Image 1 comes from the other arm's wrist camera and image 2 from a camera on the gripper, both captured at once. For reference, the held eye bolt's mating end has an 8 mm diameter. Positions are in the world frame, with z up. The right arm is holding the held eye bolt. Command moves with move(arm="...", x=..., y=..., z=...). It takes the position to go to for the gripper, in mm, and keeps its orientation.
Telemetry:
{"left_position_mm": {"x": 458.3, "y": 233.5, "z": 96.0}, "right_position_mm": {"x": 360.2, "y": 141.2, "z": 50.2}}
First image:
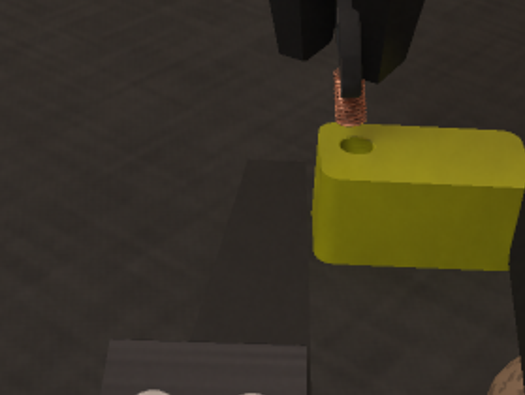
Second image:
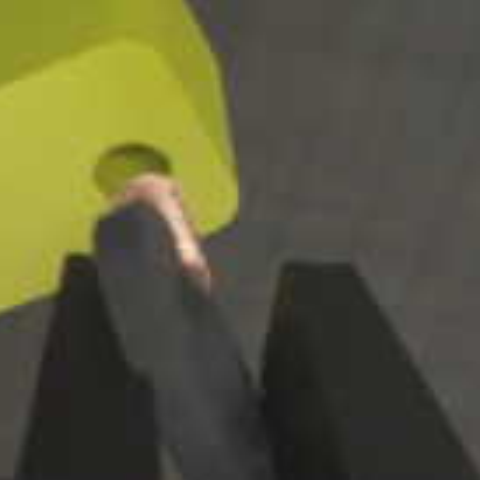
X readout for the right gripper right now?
360.2
